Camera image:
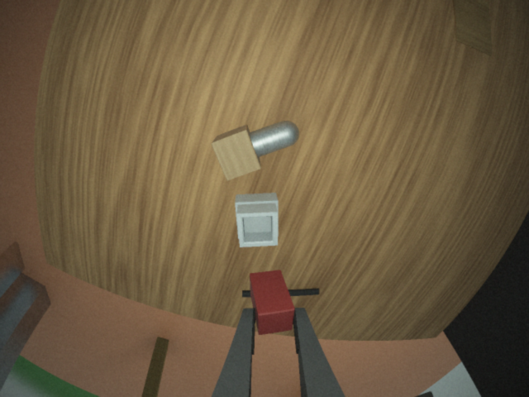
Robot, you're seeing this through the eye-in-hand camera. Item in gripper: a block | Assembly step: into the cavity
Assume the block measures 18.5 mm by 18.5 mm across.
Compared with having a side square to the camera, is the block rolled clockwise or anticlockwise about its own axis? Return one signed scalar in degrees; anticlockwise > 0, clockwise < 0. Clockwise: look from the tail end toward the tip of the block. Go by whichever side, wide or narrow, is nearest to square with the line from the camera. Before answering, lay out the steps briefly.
Across its tip, its midline runs from [250, 283] to [278, 280]
Square to the camera, that would run from [251, 285] to [278, 278]
So it's rolled about 11° clockwise
Final answer: -11

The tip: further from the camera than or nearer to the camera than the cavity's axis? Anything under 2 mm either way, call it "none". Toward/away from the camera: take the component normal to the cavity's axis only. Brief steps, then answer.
Tip at [264, 282], cavity at [257, 230]
Gap along the axis ≈ 53.2 mm
Pushed straight in, it lands at [261, 235]
Its miss has a component of 4.9 px further from the camera
Scale that way ≈ 1.08 px/mm
Offset = 4.9 / 1.08 = 4.5 mm
Final answer: further

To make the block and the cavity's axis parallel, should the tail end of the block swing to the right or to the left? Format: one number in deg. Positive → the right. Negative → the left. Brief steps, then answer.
Tip at [264, 282]
30 mm back along its center line: [275, 319]
If it were straight, that would be at [268, 320]
The difference has a component of 7.2 px to the right
At about 1.94 px/mm, that's 7.2 / 1.94 = 3.7 mm
Its tail end leans asin(3.7 / 30) = 7° that way, so its tip points to the left
Final answer: -7

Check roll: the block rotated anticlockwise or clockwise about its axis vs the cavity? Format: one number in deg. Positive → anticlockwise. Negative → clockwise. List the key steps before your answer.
Across its tip, its midline runs from [250, 283] to [278, 280]
Matched to the cavity, that would run from [250, 284] to [278, 280]
So it's rolled about 2° clockwise
Final answer: -2

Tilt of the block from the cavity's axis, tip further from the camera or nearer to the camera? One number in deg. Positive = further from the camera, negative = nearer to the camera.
0

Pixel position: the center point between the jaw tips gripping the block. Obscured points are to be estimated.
[273, 310]

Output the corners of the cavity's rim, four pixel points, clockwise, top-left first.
[242, 218], [272, 216], [272, 241], [244, 242]

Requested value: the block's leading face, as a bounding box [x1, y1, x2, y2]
[250, 269, 279, 293]

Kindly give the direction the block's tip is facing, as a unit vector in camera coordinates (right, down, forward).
[-0.18, -0.40, 0.90]

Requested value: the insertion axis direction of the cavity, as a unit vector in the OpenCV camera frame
[-0.06, -0.41, 0.91]

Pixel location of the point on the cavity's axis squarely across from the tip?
[260, 277]
